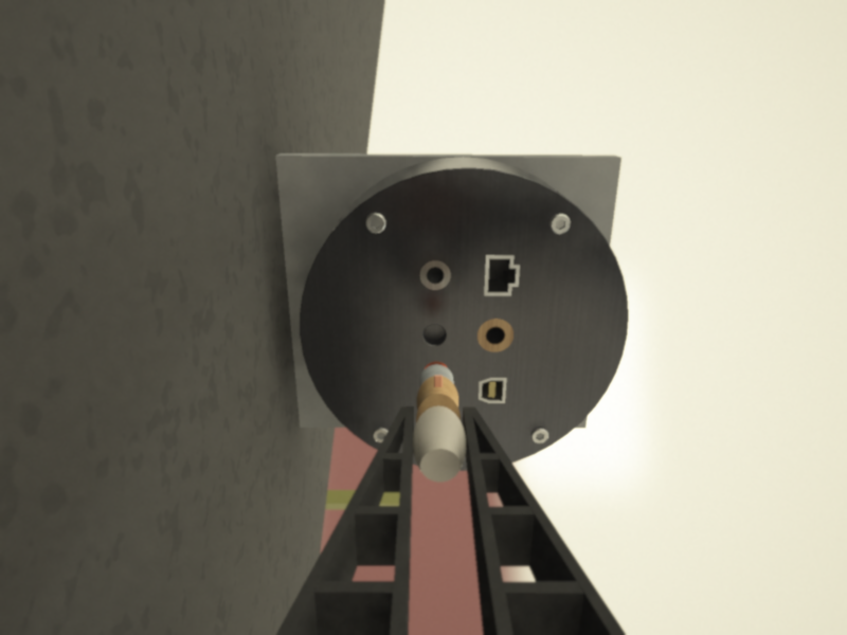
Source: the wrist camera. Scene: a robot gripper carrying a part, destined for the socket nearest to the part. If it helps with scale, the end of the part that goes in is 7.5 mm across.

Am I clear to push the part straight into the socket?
Yes. It's lined up and straight, so guide it straight in.
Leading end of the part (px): (436, 371)
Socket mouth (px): (434, 335)
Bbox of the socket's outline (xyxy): [423, 324, 445, 345]
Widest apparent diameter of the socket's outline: 23 px
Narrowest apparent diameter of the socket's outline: 21 px
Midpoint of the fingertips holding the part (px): (438, 414)
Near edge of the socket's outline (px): (434, 324)
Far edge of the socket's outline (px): (434, 345)
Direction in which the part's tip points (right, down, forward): [0.00, -0.37, 0.93]
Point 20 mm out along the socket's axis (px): (435, 360)
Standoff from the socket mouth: 28.1 mm
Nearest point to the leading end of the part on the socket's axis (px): (436, 371)
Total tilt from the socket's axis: 0 degrees
